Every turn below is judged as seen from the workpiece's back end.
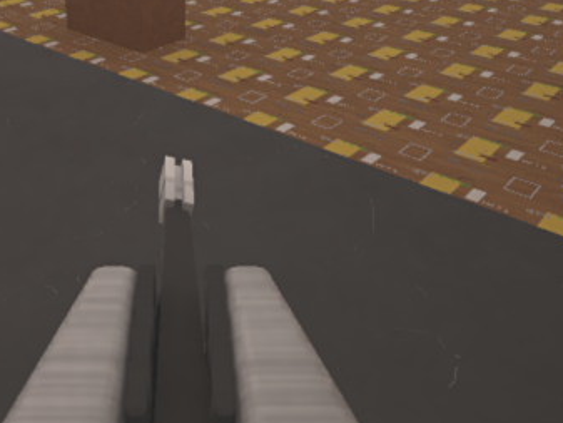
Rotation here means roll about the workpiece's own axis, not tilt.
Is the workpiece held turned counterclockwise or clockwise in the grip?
Clockwise

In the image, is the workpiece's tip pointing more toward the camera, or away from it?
Away
